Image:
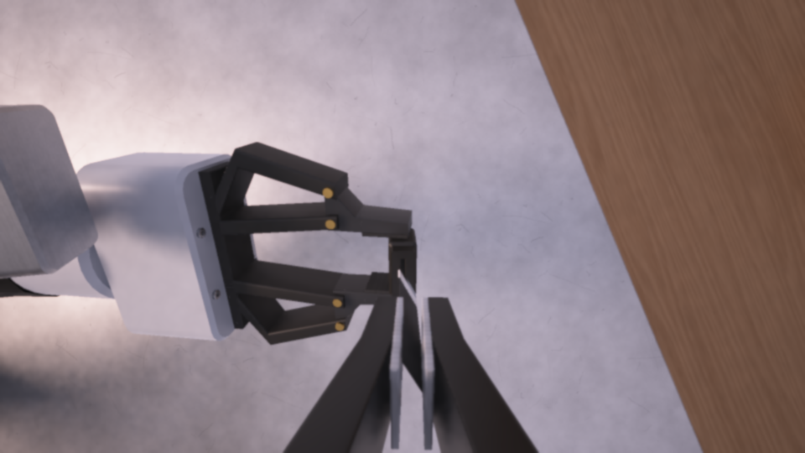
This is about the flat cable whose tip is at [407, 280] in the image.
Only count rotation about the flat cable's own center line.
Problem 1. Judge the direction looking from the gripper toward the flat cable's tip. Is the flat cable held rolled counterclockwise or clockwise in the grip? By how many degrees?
counterclockwise, 26°

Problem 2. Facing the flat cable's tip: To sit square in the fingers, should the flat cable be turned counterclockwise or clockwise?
counterclockwise

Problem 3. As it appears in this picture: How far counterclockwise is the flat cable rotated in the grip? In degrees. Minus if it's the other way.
+26

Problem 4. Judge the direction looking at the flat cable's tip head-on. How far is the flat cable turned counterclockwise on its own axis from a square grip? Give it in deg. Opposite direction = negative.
-26
